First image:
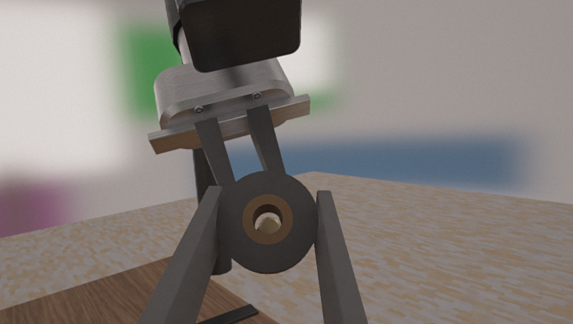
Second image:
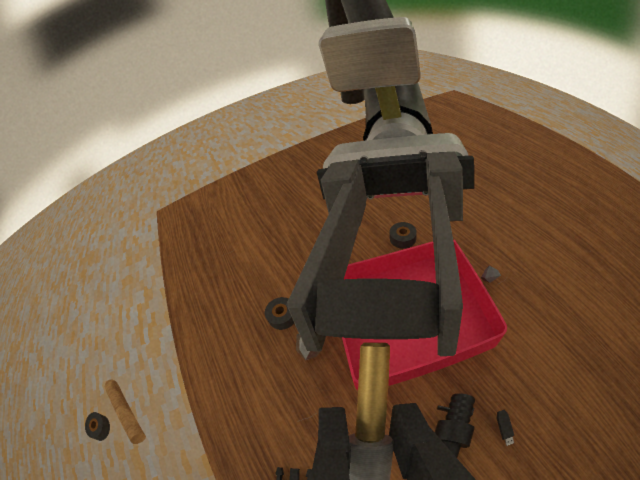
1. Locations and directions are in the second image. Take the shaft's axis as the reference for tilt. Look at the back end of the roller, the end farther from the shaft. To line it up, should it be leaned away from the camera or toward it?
Away
